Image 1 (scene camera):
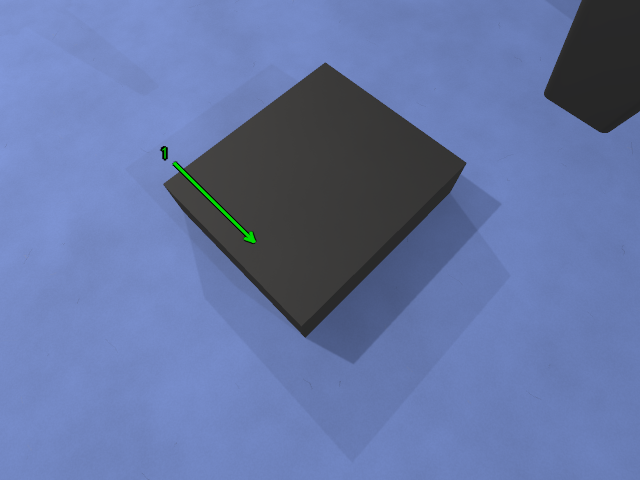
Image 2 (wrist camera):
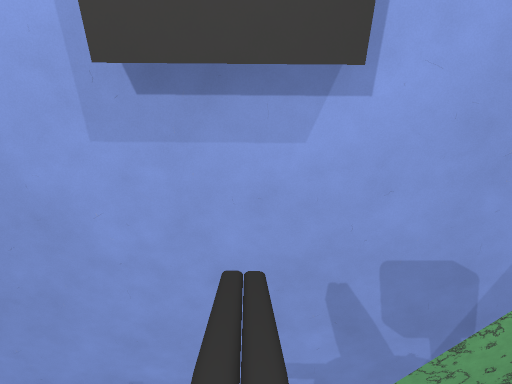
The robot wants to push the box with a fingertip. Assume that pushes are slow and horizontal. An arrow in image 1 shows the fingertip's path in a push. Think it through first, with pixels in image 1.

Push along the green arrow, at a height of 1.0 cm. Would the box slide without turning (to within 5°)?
Center of mass: (316, 188)
Path: (174, 163) to (253, 241)
Looking along the push, its line passes 4.5 cm right of the center of mass.
Pushing on the right turns it counterclockwise.
Answer: No
